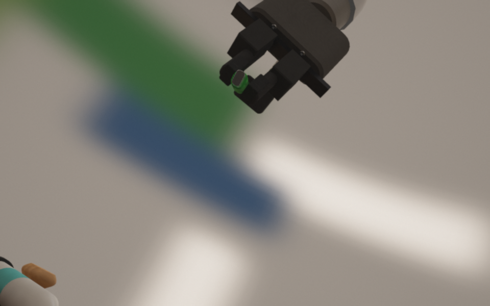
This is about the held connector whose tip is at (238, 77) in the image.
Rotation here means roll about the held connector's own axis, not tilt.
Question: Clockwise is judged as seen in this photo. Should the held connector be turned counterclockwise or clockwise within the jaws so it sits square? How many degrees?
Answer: 15.9° clockwise
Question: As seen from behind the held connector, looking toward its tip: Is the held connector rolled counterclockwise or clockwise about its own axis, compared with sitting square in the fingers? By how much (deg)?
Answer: 15.9° clockwise
